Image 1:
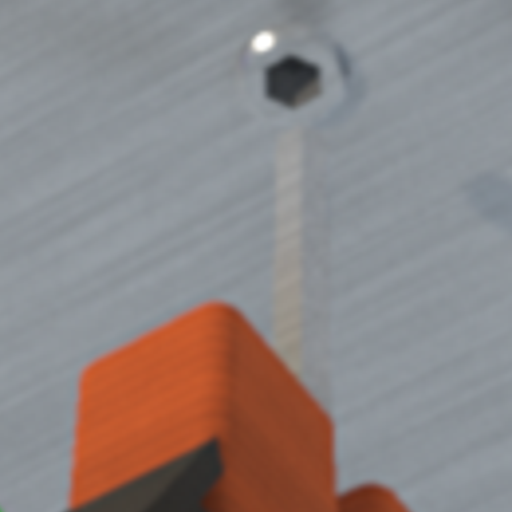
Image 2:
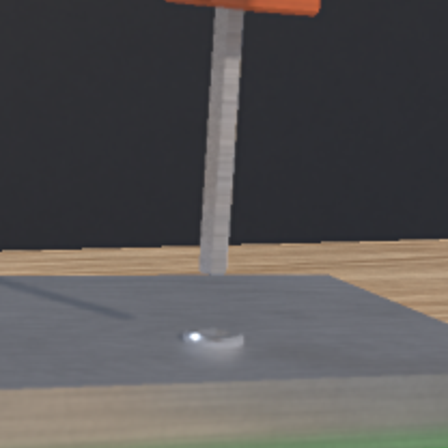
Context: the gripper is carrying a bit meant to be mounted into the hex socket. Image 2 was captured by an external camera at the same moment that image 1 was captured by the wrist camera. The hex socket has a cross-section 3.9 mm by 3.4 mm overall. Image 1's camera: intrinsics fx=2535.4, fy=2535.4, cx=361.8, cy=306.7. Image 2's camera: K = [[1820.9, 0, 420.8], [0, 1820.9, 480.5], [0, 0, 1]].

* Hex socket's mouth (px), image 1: [292, 82]
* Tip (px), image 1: [303, 146]
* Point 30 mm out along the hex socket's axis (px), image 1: [289, 403]
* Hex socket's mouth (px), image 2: [214, 332]
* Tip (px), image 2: [212, 272]
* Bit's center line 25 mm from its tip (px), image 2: [227, 44]
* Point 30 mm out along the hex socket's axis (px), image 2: [232, 61]
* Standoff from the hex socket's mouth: 7 mm
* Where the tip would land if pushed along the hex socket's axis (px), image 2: [208, 331]
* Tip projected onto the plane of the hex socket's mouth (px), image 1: [303, 82]
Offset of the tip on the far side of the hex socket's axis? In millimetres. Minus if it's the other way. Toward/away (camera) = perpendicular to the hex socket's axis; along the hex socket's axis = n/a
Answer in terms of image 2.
0
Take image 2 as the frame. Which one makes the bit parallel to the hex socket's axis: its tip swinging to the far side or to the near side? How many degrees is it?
0°
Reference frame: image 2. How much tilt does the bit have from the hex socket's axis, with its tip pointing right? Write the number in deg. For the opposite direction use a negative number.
0
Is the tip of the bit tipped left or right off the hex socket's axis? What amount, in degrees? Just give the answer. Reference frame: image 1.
0°
